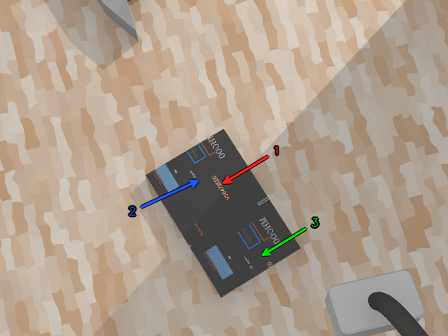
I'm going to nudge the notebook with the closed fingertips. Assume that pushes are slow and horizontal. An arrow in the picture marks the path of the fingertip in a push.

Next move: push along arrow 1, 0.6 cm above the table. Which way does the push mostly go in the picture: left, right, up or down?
left

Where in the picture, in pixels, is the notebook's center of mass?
[222, 212]

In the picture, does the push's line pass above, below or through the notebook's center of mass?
Above it

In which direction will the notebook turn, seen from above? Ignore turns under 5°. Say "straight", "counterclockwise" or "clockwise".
counterclockwise
